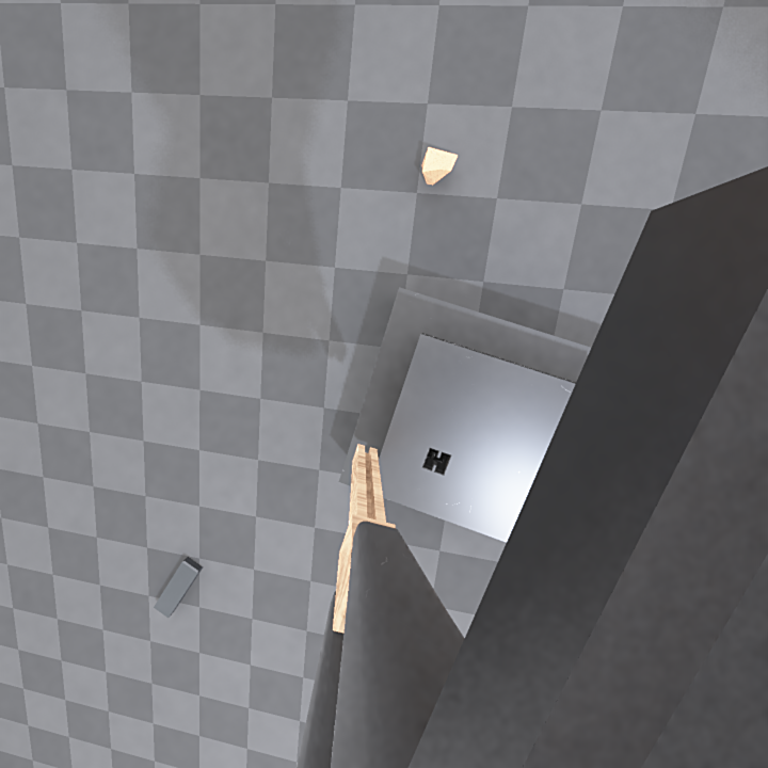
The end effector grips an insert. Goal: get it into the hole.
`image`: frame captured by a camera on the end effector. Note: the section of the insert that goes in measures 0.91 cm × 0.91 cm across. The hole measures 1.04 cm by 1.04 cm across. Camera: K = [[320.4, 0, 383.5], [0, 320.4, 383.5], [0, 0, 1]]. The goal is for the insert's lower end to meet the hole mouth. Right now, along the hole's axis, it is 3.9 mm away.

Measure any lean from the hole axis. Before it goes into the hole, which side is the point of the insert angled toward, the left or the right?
It's angled toward the left.
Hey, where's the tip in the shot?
(364, 454)
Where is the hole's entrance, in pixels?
(436, 461)
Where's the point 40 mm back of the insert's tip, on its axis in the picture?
(366, 501)
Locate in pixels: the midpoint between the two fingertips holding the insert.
(364, 567)
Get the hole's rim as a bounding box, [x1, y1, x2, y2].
[422, 448, 450, 474]
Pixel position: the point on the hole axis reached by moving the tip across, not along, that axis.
(437, 465)
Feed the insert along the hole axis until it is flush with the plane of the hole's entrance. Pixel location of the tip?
(366, 451)
